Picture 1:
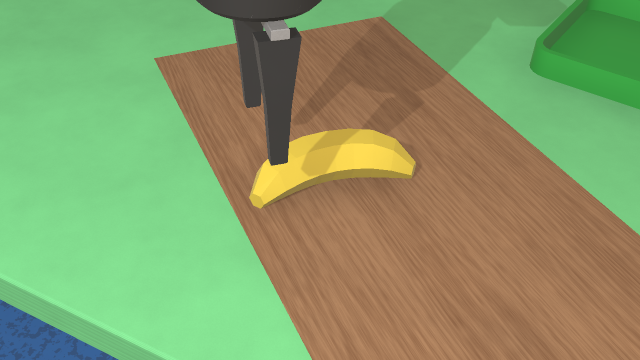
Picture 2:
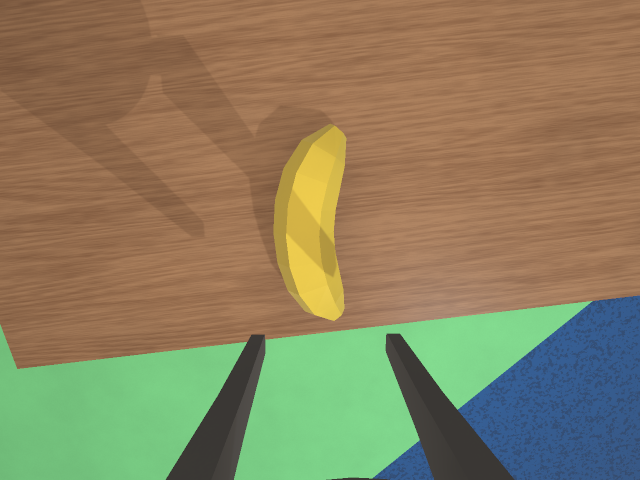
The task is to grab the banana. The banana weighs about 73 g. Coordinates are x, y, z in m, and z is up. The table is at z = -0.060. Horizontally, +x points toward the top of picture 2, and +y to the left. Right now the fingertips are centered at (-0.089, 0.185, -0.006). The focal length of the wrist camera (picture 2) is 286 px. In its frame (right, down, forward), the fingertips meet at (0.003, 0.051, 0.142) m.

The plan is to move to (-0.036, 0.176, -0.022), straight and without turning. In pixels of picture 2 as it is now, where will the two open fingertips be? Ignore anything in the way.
(284, 231) and (400, 231)

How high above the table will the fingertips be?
0.038 m

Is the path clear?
Yes.

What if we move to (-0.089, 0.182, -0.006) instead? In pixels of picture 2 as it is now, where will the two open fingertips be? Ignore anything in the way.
(272, 342) and (393, 341)

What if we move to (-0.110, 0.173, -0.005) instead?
(291, 380) and (408, 378)

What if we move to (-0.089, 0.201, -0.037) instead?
(248, 314) and (347, 313)

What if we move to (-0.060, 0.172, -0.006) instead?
(291, 287) and (417, 286)

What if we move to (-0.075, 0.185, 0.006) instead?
(260, 327) and (394, 326)

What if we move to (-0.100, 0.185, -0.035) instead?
(273, 331) and (373, 331)
